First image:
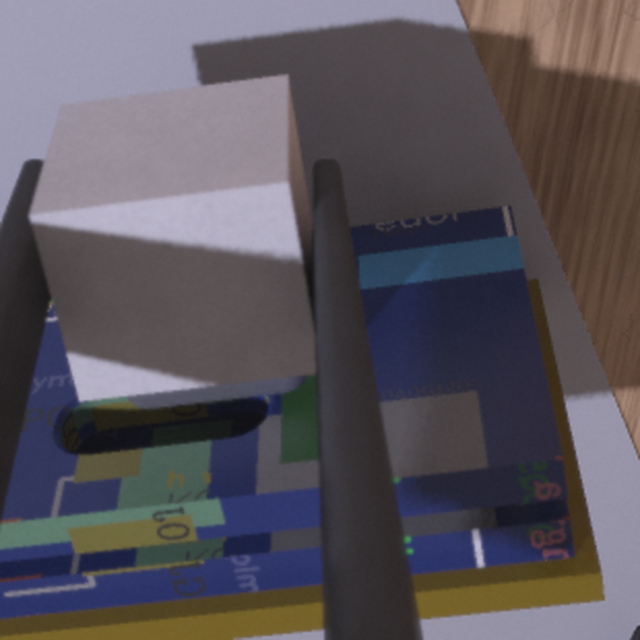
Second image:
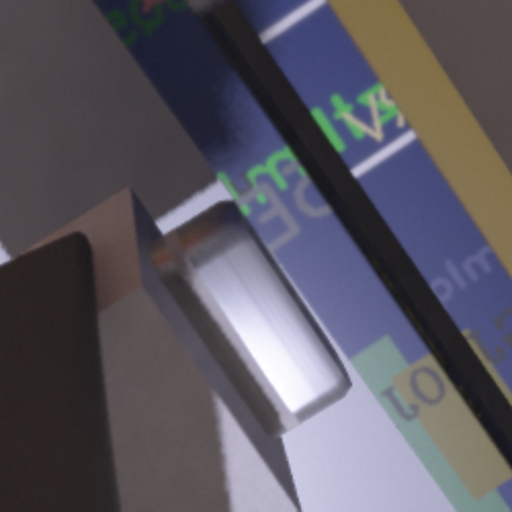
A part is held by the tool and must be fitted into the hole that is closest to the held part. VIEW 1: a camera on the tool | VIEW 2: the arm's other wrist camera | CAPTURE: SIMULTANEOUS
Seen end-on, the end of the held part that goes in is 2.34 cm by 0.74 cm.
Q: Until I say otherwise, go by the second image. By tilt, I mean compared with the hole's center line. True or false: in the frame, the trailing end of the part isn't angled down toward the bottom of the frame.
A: True

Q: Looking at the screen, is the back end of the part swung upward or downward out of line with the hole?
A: upward

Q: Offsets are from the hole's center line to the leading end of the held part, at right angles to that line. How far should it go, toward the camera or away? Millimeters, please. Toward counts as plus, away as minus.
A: -2 mm

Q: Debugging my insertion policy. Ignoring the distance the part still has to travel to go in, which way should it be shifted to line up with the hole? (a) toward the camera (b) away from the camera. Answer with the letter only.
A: b

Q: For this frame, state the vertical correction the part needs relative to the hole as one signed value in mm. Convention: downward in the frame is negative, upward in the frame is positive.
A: -7 mm

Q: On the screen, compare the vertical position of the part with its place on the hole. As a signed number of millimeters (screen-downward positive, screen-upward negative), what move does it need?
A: +7 mm
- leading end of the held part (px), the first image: x=217, y=382
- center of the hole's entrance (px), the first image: x=162, y=412
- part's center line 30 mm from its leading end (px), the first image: x=174, y=178
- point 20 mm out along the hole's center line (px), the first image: x=126, y=286
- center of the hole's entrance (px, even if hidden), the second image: x=355, y=344
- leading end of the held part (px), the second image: x=292, y=292
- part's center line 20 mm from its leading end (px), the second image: x=121, y=397
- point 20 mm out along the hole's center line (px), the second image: x=186, y=456
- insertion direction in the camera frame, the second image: [0.83, -0.56, -0.03]
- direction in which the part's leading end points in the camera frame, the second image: [0.84, -0.53, -0.06]
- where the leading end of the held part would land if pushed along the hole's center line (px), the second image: x=311, y=280
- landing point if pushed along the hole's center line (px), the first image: x=221, y=395

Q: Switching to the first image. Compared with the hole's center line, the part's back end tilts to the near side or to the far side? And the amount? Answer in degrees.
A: far side, 1 degree
